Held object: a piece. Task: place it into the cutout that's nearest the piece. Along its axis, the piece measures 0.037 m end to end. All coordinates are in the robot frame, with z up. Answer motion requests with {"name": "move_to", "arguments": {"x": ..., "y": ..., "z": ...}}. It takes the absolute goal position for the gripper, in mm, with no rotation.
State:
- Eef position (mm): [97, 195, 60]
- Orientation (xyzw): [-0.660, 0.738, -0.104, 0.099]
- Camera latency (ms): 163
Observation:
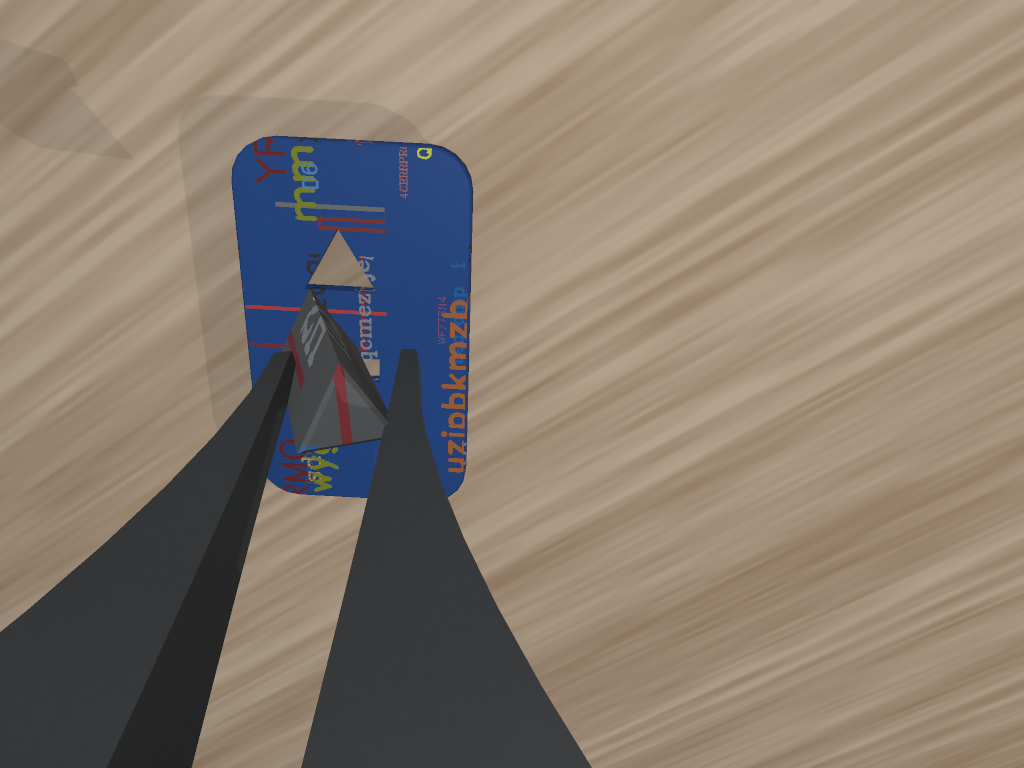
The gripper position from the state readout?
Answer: [97, 195, 60]

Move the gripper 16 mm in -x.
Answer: {"name": "move_to", "arguments": {"x": 81, "y": 195, "z": 60}}
